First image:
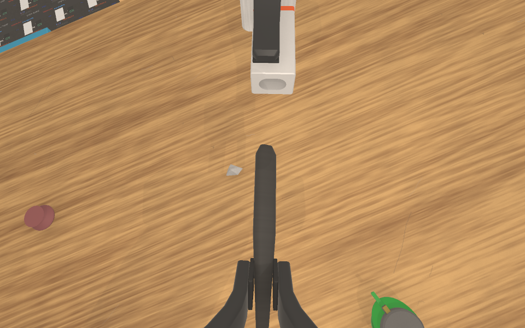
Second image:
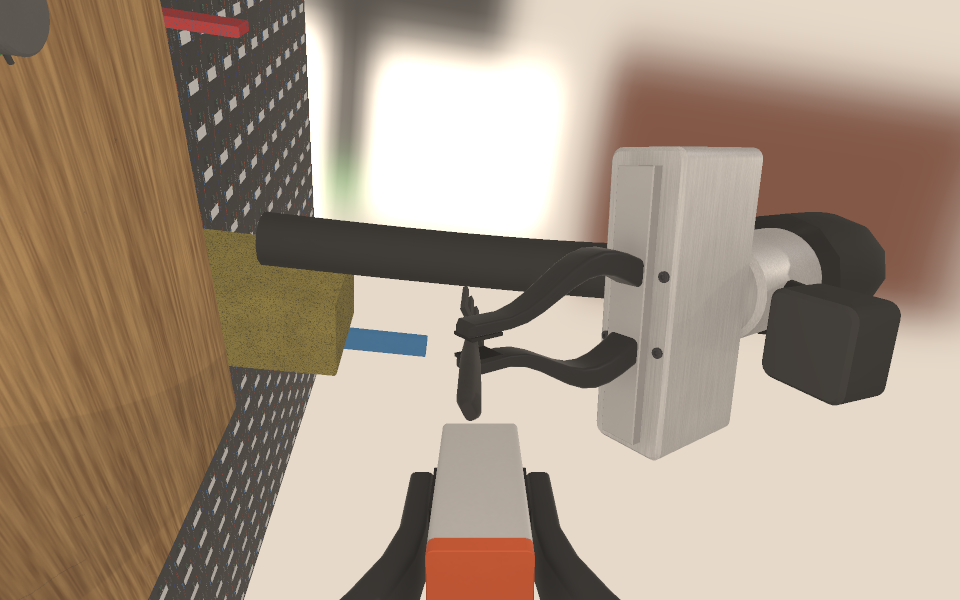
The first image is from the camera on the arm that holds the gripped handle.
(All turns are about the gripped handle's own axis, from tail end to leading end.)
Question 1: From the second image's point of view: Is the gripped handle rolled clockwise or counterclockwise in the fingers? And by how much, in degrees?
25° counterclockwise

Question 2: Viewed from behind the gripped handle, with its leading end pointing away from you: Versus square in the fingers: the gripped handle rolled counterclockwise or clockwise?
Clockwise
